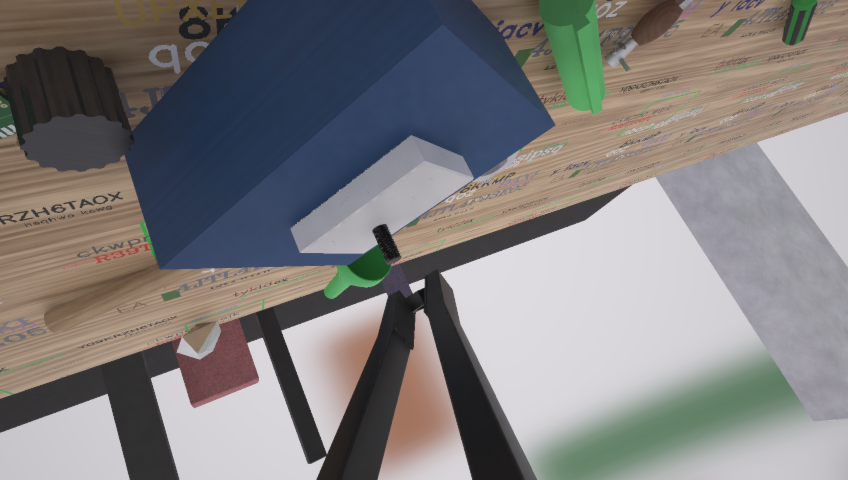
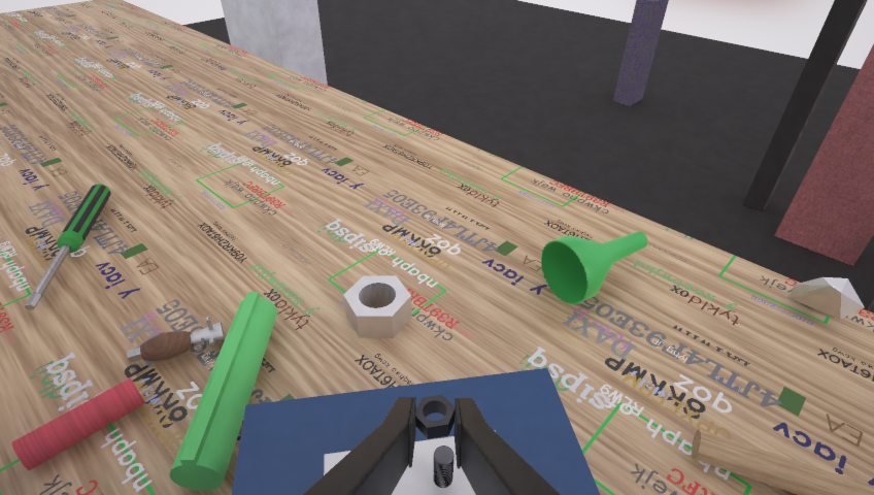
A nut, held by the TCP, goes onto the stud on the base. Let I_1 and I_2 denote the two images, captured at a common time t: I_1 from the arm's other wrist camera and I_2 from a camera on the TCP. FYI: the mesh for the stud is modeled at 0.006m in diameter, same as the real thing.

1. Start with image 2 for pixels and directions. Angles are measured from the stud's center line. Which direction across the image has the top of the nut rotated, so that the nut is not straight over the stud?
Left
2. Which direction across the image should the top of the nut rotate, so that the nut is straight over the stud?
Right
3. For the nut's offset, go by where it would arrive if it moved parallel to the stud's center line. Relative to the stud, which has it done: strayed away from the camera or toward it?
away
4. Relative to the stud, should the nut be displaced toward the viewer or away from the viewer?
Toward the viewer
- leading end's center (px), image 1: x=417, y=292
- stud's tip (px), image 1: x=394, y=260
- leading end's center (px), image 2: x=435, y=422
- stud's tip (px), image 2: x=443, y=454
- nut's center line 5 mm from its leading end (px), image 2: x=434, y=410
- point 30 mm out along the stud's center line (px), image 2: x=446, y=388
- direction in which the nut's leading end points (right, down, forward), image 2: [0.04, 0.82, 0.57]
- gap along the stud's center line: 0.0137 m
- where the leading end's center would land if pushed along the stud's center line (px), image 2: x=435, y=450
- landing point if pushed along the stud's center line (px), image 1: x=401, y=257
